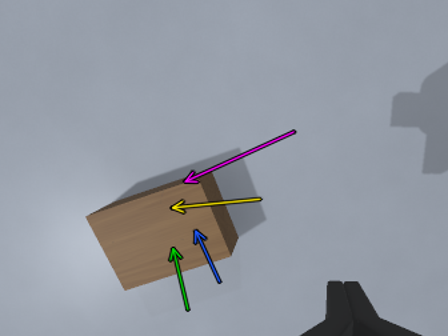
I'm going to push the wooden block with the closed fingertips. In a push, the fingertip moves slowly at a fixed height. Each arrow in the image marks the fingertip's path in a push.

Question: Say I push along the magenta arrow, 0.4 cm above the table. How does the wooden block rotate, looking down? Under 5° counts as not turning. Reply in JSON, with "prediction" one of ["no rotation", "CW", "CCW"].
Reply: {"prediction": "CCW"}
